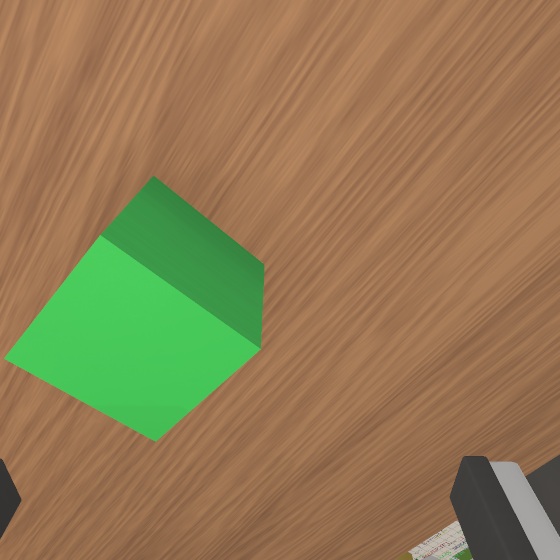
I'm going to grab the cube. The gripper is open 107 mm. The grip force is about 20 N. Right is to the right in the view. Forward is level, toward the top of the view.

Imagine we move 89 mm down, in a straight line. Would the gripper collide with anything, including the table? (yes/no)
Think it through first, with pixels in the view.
Path of the gripper's tip: [235, 478] to [252, 290]
Height above the table: 110 mm to 21 mm
After 49 mm, a finger hits the cube at [79, 368].
Answer: yes
